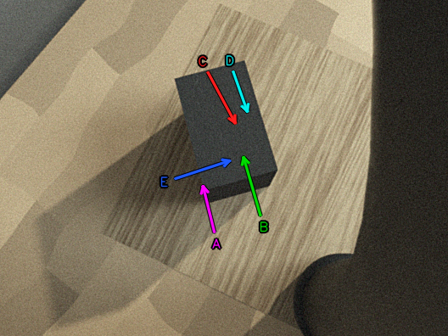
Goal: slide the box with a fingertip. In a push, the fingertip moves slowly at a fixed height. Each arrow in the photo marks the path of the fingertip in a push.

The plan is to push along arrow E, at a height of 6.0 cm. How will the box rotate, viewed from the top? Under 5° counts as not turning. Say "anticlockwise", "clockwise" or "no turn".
anticlockwise
